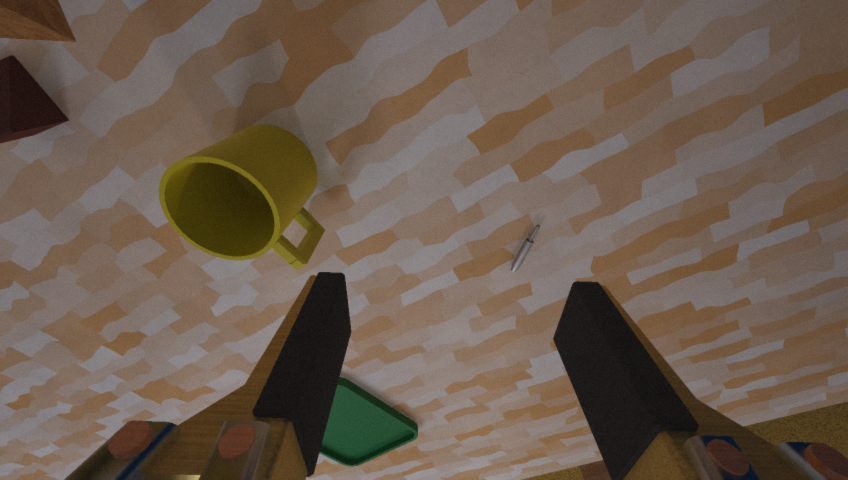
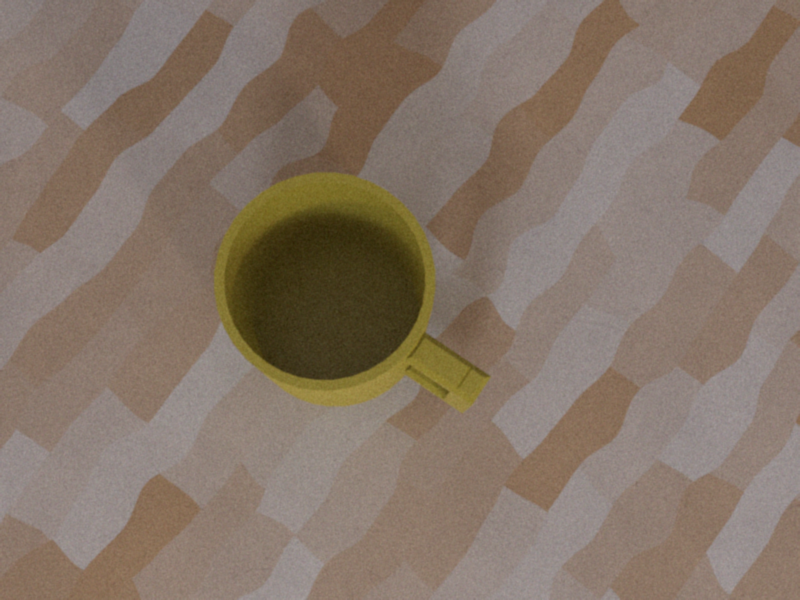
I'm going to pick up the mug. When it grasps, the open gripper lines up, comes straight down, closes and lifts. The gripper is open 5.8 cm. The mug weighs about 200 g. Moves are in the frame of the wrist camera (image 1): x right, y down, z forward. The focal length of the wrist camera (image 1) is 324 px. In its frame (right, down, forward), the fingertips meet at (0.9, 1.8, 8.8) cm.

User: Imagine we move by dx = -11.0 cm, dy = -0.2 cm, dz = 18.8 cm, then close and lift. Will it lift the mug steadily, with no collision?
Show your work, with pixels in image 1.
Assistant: Open fingertips: (271, 258) and (339, 260)
Their height above the table: 4.8 cm
Way in: clear.
The fingers overlap it by 2.5 cm from their tips.
They only catch its edge, so the first finger pushes it aside.
Answer: No

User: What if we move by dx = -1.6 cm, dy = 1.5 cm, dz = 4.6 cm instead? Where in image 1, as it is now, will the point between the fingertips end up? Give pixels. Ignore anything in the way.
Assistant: (406, 320)

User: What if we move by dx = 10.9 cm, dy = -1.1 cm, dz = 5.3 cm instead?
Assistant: (693, 256)

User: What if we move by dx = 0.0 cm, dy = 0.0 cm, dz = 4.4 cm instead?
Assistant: (444, 285)

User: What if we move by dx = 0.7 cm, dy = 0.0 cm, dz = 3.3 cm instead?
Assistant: (466, 289)
